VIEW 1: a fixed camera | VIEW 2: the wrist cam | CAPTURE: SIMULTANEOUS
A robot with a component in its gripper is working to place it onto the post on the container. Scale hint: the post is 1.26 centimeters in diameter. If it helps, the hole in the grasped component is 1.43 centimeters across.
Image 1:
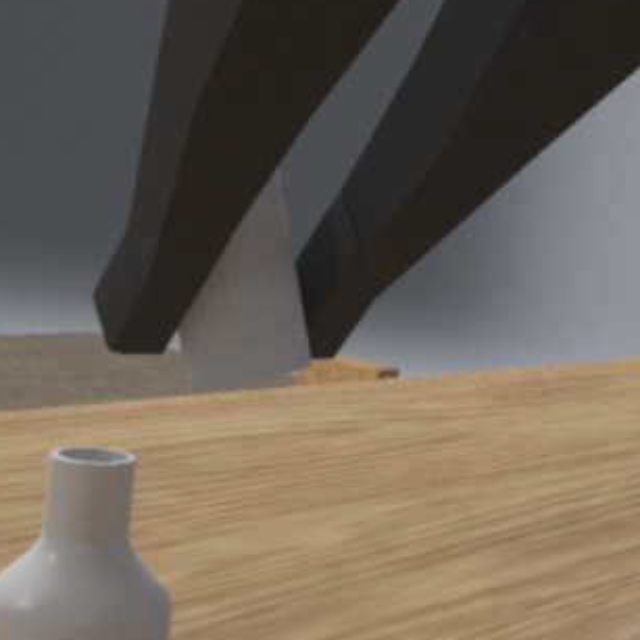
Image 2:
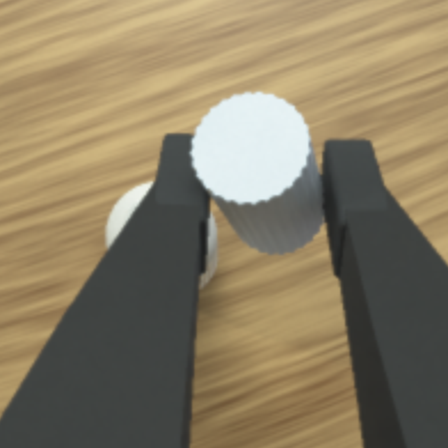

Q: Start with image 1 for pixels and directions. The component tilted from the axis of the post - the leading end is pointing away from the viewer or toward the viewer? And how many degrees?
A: Toward, 3 deg
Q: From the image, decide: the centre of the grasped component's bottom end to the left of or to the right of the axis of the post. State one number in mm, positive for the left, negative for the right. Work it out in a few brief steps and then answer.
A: Leading end at [250, 375], post at [93, 455]
Gap along the axis ≈ 12.0 mm
Pushed straight on, it lands at [242, 449]
Its miss has a component of 147.4 px to the right
Scale that way ≈ 6.62 px/mm
Offset = 147.4 / 6.62 = 22.3 mm
Answer: -22.3
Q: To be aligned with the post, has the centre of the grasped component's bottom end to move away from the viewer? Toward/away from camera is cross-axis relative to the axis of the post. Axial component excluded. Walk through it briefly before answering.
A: Leading end at [250, 375], post at [93, 455]
Gap along the axis ≈ 12.0 mm
Pushed straight on, it lands at [242, 449]
Its miss has a component of 17.6 px away from the viewer
Scale that way ≈ 1.26 px/mm
Offset = 17.6 / 1.26 = 14.0 mm
Answer: No
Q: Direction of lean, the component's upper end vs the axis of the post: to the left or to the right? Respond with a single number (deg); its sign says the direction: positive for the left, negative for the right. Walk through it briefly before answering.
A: Leading end at [250, 375]
10 mm back along its center line: [239, 313]
If it were straight, that would be at [256, 313]
The difference has a component of 17.0 px to the left
At about 6.39 px/mm, that's 17.0 / 6.39 = 2.7 mm
Its upper end leans asin(2.7 / 10) = 16° that way, so its leading end points to the right
Answer: 16
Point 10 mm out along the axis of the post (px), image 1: [100, 388]
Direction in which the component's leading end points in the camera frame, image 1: [0.16, 0.98, 0.08]
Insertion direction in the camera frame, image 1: [-0.12, 0.99, 0.09]
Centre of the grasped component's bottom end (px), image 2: [278, 207]
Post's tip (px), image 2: [152, 224]
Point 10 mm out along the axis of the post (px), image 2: [148, 217]
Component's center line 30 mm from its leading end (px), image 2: [252, 150]
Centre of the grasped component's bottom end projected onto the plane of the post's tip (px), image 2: [274, 216]
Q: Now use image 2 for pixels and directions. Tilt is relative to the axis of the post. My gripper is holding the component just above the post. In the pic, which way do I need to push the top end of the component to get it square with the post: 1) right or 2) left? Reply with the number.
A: 1
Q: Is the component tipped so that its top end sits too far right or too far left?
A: left
